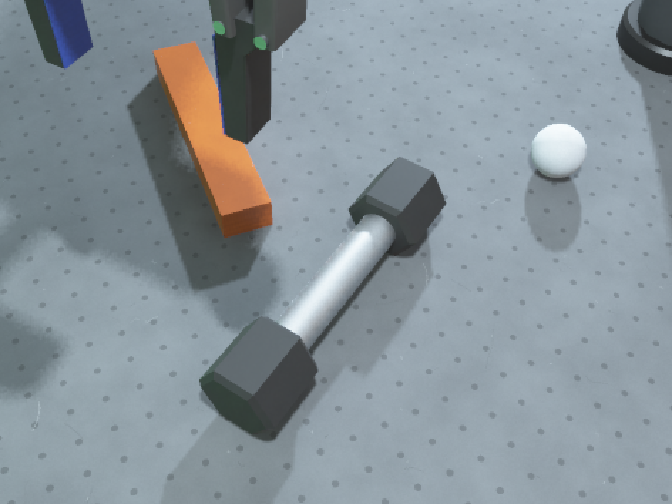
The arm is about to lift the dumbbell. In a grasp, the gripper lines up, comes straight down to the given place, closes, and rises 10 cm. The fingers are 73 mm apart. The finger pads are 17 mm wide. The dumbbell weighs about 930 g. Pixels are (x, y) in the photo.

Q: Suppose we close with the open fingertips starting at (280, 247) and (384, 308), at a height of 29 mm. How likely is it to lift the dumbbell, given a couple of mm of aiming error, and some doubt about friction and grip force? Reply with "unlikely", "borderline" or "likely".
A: unlikely
